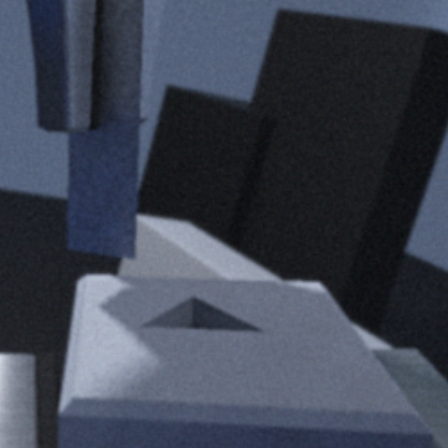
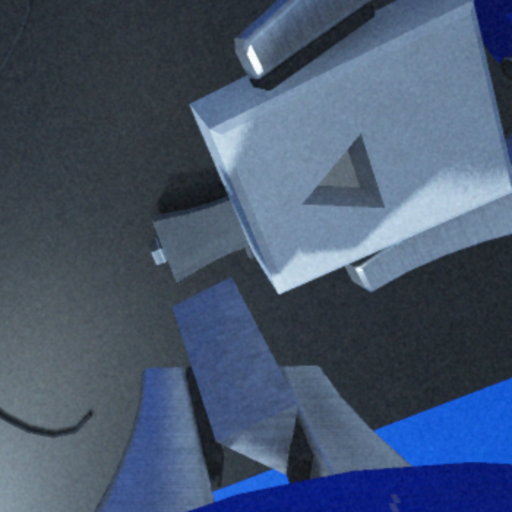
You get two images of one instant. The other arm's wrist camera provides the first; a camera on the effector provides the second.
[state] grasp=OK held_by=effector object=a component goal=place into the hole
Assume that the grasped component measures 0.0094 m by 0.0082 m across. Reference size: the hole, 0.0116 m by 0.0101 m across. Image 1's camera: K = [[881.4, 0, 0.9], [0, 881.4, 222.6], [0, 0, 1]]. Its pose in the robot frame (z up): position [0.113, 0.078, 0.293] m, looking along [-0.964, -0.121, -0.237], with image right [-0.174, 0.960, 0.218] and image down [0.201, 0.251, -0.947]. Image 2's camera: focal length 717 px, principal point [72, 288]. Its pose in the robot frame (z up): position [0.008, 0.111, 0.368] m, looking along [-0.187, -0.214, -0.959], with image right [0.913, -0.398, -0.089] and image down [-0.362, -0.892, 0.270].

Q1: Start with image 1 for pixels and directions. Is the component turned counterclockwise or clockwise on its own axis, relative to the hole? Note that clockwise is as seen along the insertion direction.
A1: Clockwise
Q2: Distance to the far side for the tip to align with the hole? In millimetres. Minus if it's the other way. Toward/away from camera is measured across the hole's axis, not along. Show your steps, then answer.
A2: Image 1: tip at [110, 249], hole at [199, 317]
Image 2: tip at [209, 306], hole at [349, 182]
Let g be the gap along the axis, d the offset away from image 1's camera, and s the offset to the right in image 1
s ≈ -9.7 mm
In image 1 it looks 7.6 mm out along the axis: 0.94 g + 0.33 d + 0.02 s = 7.6
In image 2 it looks 25.2 mm across the axis (down is positive): 0.88 d - 0.47 s = 25.2
Solving: g = 0.1 mm, d = 23.5 mm
Answer: -23.5
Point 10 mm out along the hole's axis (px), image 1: [204, 217]
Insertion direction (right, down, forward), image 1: [0.00, 0.97, 0.23]
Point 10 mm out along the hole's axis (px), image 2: [379, 208]
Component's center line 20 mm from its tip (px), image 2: [242, 384]
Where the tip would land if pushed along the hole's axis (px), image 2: [209, 305]
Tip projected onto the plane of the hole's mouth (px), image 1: [110, 250]
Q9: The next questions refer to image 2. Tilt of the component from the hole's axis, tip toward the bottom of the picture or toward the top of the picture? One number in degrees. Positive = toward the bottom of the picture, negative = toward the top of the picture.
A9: 0
